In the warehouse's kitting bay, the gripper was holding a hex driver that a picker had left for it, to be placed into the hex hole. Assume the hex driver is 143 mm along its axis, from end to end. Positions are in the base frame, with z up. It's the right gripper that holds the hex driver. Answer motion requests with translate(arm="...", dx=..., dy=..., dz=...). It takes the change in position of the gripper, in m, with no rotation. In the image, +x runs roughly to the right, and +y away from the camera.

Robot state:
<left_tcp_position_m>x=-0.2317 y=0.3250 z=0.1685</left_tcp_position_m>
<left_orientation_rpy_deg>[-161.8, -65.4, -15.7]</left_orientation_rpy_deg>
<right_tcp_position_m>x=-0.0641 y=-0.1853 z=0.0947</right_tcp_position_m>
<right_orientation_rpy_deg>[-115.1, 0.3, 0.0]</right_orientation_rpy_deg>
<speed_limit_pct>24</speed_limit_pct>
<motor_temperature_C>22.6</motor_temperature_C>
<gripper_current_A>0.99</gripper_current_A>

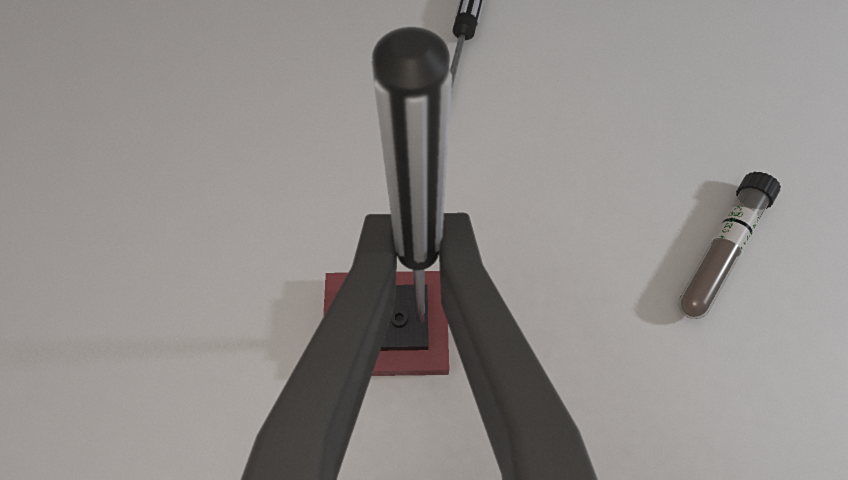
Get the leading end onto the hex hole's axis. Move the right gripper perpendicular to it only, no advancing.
translate(arm="right", dx=-0.0080, dy=0.0028, dz=0.0000)
